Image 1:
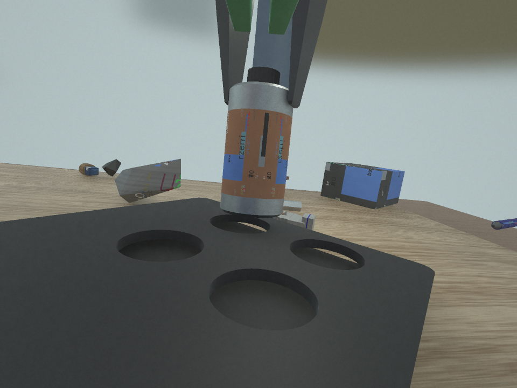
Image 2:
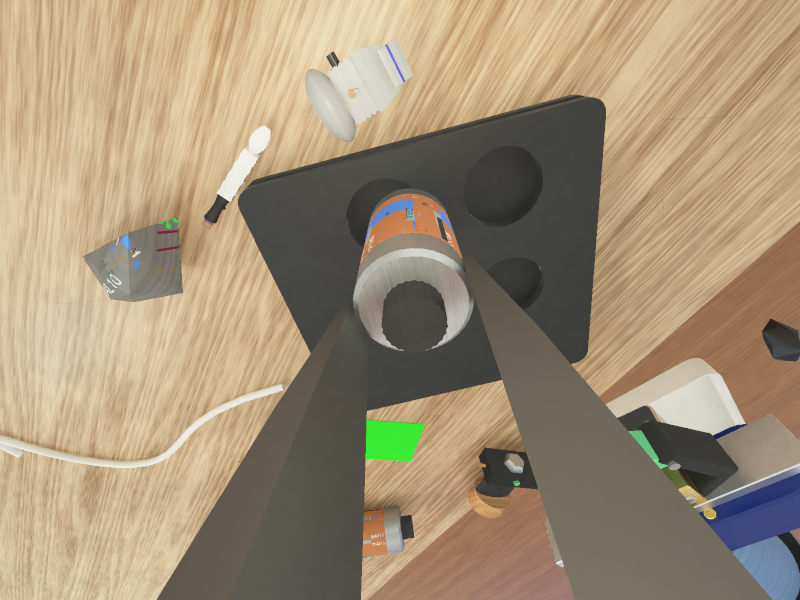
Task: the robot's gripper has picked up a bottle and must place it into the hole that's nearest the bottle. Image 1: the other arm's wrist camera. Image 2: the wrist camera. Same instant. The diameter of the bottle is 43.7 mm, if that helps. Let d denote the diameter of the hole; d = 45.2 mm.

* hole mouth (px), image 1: (240, 223)
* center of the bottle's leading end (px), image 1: (251, 212)
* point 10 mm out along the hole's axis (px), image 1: (241, 210)
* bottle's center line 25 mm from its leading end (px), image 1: (254, 176)
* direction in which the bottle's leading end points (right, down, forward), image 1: [-0.09, 0.99, 0.09]
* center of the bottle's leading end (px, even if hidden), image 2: (409, 227)
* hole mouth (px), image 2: (386, 218)
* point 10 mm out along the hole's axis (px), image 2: (387, 225)
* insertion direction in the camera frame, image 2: [-0.09, -0.55, 0.83]
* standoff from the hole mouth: 11.7 mm
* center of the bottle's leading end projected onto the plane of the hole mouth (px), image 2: (407, 220)
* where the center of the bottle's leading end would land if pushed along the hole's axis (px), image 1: (249, 228)

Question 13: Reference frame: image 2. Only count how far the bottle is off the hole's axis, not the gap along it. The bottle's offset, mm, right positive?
11.3 mm

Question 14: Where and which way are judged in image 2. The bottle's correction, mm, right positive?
-11.3 mm

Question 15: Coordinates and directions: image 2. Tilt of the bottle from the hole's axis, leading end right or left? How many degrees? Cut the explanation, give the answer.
4.7 deg right

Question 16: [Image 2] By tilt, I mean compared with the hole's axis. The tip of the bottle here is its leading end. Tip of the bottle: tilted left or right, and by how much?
Right by 4.7°

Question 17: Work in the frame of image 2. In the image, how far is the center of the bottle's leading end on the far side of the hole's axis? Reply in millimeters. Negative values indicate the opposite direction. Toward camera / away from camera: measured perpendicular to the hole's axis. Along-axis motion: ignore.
3.7

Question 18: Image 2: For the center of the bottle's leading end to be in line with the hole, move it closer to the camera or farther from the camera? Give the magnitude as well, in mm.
3.7 mm closer

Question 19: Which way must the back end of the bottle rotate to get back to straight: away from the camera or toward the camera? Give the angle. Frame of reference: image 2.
Away from the camera, 3.3°

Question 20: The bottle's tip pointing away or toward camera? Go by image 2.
away

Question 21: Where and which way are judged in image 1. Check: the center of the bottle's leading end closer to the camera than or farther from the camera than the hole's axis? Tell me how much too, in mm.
9.8 mm closer

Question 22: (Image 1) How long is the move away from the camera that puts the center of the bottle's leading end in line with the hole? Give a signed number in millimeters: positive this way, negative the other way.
9.8
